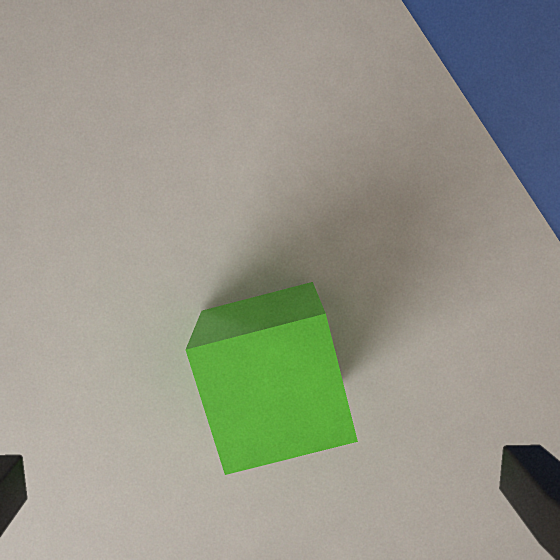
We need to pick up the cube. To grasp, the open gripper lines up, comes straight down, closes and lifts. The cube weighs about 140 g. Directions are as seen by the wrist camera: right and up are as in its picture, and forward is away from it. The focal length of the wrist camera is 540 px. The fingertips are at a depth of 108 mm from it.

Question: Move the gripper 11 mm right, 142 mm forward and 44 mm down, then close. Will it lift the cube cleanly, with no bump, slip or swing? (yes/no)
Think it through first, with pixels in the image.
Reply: Open fingertips: [195, 459] and [400, 455]
Their height above the table: 21 mm
Way in: clear.
Between the pads: nothing. They close 7 mm to the side of it.
Answer: no
